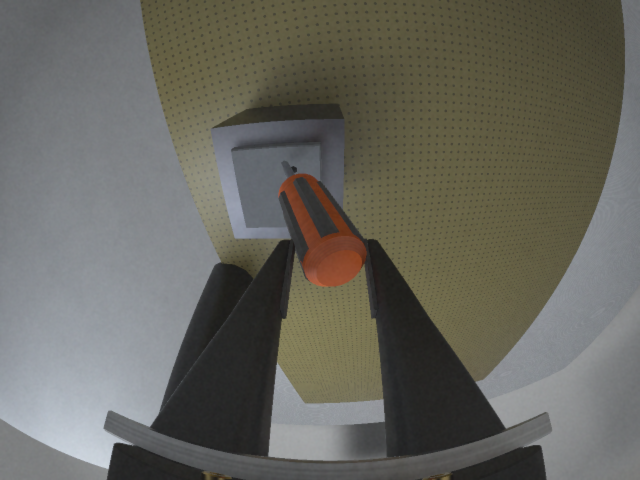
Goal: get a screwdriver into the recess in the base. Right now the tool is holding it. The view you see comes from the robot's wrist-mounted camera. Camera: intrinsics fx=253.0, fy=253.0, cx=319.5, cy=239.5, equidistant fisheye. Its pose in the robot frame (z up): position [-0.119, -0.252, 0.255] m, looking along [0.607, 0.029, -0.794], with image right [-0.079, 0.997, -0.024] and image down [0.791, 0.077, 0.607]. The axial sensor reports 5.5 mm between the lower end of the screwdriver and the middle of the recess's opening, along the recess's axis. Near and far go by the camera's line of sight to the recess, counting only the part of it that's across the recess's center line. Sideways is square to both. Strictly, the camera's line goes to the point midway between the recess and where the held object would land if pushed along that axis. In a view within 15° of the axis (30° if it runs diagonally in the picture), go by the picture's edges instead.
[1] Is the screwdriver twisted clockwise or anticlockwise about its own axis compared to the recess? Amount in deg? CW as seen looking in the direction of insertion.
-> Unclear from this view: somewhere between 13° clockwise and 21° anticlockwise. A closer look or another angle would help.
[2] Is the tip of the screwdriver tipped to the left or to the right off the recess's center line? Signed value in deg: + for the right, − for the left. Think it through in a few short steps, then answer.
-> Tip at [284, 163]
50 mm back along its center line: [302, 197]
If it were straight, that would be at [268, 201]
The difference has a component of 30.4 px to the right
At about 2.12 px/mm, that's 30.4 / 2.12 = 14.3 mm
Its tail end leans asin(14.3 / 50) = 17° that way, so its tip points to the left
Answer: -17
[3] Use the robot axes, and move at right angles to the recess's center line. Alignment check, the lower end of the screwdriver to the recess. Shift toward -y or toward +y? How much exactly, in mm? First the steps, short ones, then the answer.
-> Move to the right ≈ 6.9 mm, along [0.30, 0.95, 0.00]
Move further from the camera ≈ 4.1 mm, along [0.95, -0.30, 0.00]
y: 6.9 × 0.95 + 4.1 × -0.3 = 5.3 mm
Answer: 5.3 mm +y
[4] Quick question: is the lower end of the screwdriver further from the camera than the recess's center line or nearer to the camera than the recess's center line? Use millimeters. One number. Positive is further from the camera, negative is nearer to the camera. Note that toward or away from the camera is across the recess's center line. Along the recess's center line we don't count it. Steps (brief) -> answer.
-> Tip at [284, 163], recess at [293, 169]
Gap along the axis ≈ 5.5 mm
Pushed straight in, it lands at [285, 161]
Its miss has a component of 5.6 px nearer to the camera
Scale that way ≈ 1.39 px/mm
Offset = 5.6 / 1.39 = 4.0 mm
Answer: -4.0
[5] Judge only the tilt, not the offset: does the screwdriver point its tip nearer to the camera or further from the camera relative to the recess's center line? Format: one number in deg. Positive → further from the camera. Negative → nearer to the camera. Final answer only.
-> 7
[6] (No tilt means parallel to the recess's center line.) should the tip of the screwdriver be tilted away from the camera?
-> no
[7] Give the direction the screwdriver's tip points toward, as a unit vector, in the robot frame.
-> [0.03, -0.31, -0.95]
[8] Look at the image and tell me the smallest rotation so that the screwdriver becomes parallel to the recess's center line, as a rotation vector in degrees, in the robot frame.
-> [18, 2, 0]
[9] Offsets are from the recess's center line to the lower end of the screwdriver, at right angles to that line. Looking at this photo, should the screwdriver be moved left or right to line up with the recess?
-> It should be moved right.
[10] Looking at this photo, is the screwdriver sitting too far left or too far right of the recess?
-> It's sitting too far left.
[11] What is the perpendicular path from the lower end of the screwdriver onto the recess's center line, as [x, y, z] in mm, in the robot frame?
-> [5.9, 5.3, 0.0]
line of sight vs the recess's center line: 23°
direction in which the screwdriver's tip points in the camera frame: [-0.29, -0.58, 0.76]
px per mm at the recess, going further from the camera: 1.4
